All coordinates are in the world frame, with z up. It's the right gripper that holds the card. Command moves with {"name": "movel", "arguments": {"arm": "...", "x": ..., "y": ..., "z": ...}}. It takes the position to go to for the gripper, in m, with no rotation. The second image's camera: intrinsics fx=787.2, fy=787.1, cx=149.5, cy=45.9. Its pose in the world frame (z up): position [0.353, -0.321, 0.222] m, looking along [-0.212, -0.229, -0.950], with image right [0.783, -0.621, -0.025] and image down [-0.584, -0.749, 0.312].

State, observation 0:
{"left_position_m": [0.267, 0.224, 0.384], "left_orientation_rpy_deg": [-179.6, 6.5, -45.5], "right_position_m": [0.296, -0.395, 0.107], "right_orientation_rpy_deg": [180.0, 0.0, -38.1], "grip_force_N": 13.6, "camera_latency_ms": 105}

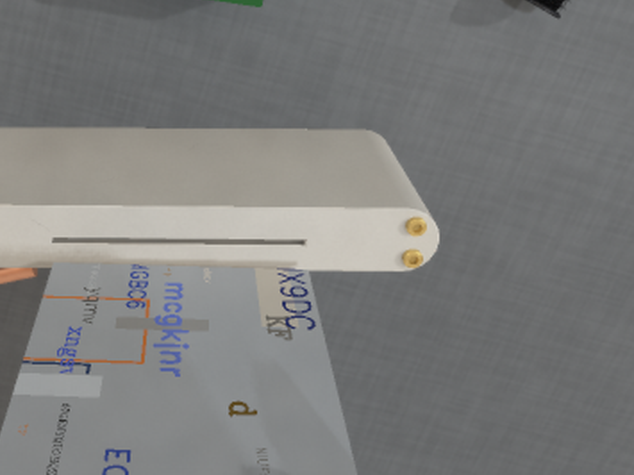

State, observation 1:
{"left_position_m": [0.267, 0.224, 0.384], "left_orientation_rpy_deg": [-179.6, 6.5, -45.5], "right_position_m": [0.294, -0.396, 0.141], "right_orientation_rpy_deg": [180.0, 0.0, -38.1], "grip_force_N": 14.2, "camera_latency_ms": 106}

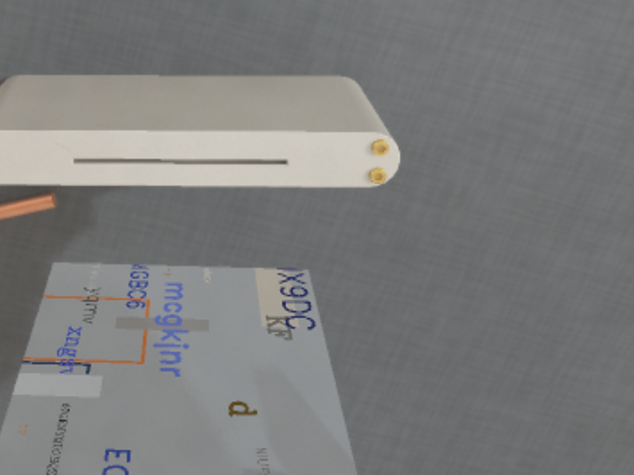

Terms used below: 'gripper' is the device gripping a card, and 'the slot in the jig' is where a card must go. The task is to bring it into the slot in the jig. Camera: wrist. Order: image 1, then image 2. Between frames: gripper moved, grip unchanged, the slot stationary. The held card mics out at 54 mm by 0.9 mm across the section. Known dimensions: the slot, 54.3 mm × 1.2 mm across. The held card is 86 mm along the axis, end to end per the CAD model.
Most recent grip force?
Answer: 14.2 N
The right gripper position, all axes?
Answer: [0.294, -0.396, 0.141]
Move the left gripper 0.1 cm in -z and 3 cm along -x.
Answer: {"name": "movel", "arguments": {"arm": "left", "x": 0.237, "y": 0.224, "z": 0.383}}
